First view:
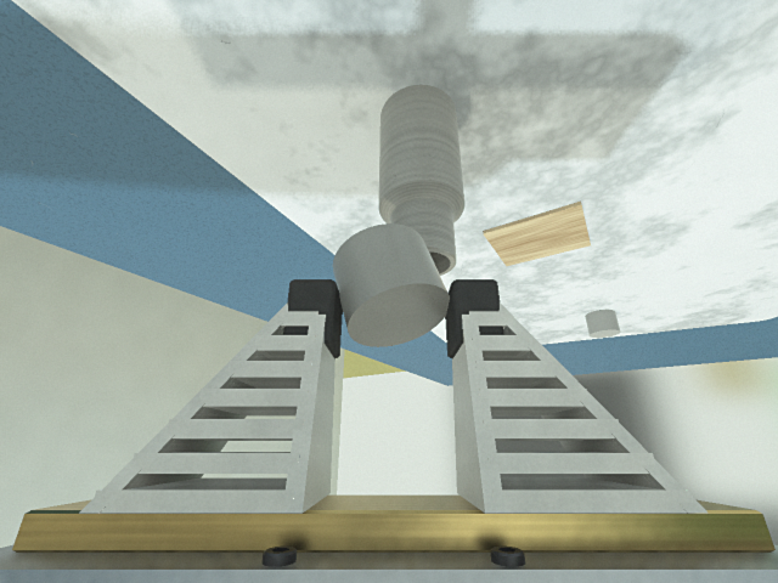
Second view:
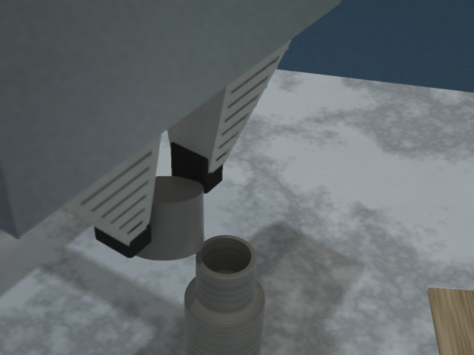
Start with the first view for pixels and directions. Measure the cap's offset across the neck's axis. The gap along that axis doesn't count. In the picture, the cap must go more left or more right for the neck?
More right

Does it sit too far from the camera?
No.

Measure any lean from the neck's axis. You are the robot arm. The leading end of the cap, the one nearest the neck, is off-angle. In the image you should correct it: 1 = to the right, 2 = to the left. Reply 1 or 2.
1

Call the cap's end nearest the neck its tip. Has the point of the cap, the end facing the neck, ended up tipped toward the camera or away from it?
Away from it
